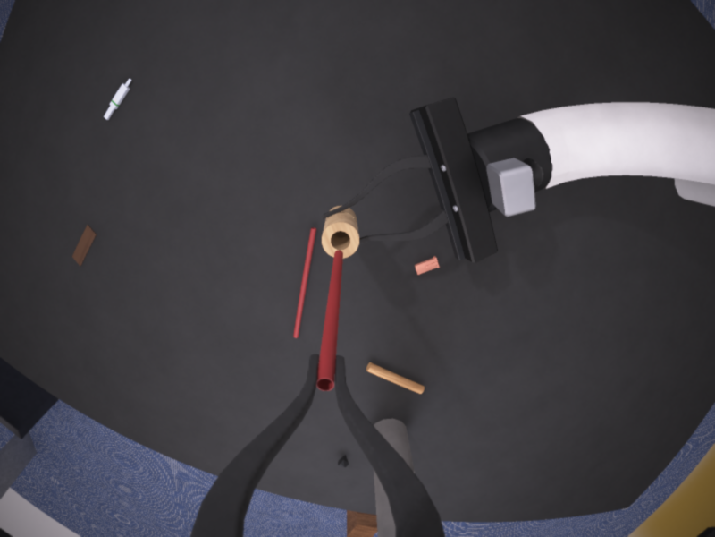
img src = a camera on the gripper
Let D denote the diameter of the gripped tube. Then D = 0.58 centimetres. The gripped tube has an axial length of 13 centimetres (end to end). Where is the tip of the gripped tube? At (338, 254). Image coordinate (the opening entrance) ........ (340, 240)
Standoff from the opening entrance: 12 mm
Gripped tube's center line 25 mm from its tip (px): (337, 267)
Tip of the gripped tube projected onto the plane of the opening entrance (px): (339, 248)

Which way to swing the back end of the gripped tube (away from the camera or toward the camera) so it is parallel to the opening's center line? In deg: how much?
1° away

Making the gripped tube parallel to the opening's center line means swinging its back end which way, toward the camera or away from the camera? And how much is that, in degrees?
1° away

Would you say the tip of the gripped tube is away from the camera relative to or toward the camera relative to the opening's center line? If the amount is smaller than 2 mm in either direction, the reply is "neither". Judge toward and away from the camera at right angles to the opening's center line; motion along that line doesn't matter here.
Away

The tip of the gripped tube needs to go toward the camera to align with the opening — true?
Yes
